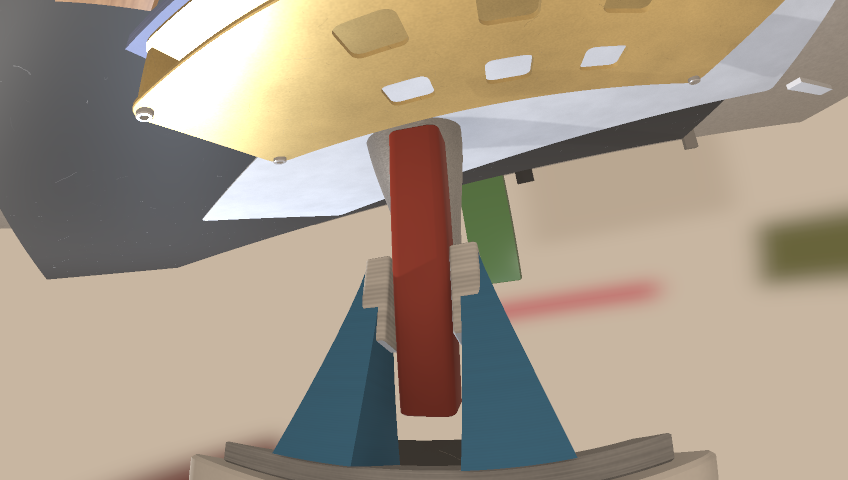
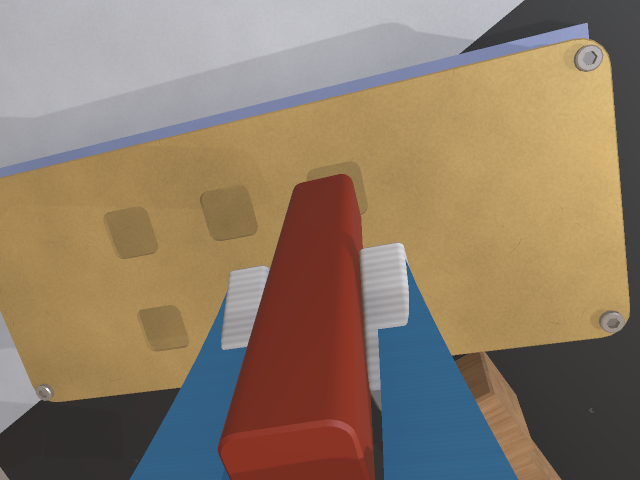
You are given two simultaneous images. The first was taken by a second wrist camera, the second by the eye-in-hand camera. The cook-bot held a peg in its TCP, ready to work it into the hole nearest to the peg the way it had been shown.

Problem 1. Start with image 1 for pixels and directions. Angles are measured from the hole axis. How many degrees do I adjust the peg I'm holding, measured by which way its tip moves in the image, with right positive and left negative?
-6.0°
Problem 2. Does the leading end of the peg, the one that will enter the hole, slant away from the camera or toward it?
away
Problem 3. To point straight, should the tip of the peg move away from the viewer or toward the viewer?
toward
